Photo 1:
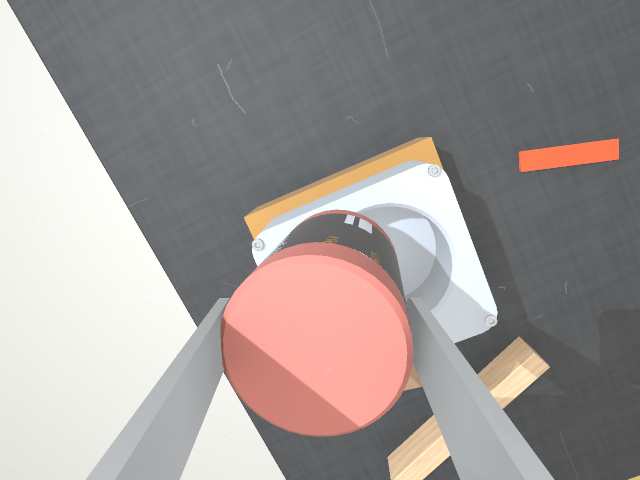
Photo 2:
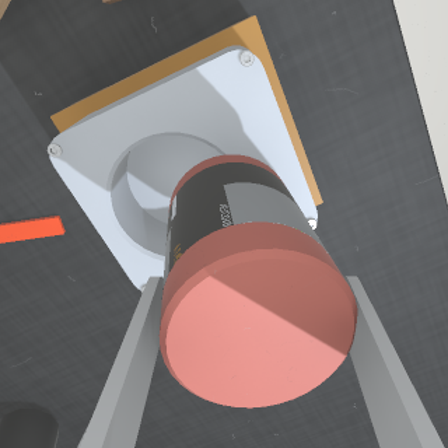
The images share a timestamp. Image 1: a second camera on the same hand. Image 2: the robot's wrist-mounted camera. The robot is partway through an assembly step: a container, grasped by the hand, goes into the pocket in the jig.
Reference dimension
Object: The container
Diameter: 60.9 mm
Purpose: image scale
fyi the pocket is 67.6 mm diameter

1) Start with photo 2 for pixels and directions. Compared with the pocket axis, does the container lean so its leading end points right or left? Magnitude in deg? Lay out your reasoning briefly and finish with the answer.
Leading end at (230, 212)
50 mm back along its center line: (242, 262)
If it were straight, that would be at (232, 262)
The difference has a component of 9.8 px right
At about 2.49 px/mm, that's 9.8 / 2.49 = 3.9 mm
Its tail end leans asin(3.9 / 50) = 4° that way, so its leading end points left
Answer: 4° left
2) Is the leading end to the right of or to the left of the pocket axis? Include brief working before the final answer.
Leading end at (230, 212), pocket at (176, 202)
Gap along the axis ≈ 7.1 mm
Pushed straight in, it lands at (229, 207)
Its miss has a component of 53.1 px right
Scale that way ≈ 1.94 px/mm
Offset = 53.1 / 1.94 = 27.4 mm
Answer: right
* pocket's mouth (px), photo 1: (389, 269)
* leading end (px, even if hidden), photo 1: (338, 266)
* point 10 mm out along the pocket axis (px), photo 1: (391, 274)
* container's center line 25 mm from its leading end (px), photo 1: (334, 281)
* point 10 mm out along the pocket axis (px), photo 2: (175, 210)
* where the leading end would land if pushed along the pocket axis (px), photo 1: (338, 263)
